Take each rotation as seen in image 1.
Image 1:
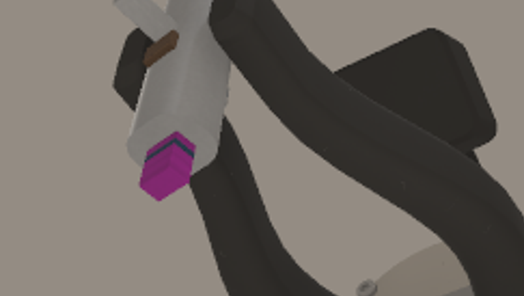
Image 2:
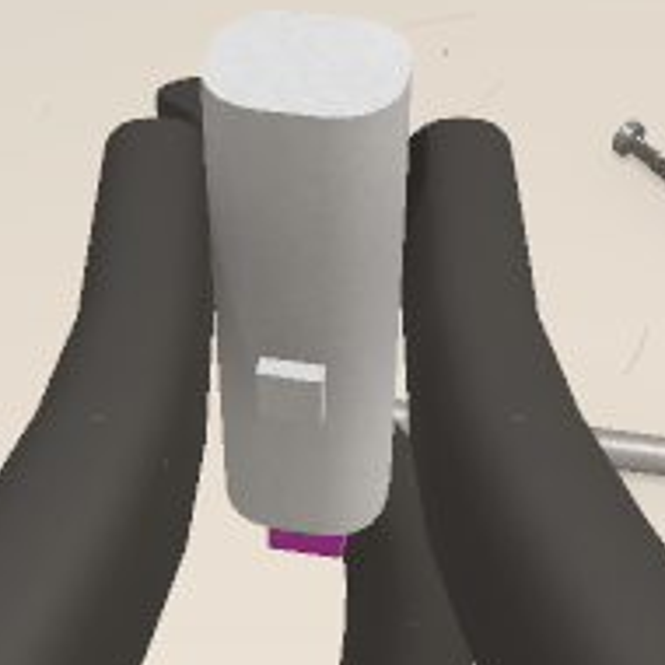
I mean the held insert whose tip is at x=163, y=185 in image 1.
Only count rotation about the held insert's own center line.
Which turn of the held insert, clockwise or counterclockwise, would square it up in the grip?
clockwise
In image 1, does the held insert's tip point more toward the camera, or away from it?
toward
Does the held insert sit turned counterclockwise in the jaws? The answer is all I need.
yes
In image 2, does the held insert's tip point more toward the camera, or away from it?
away
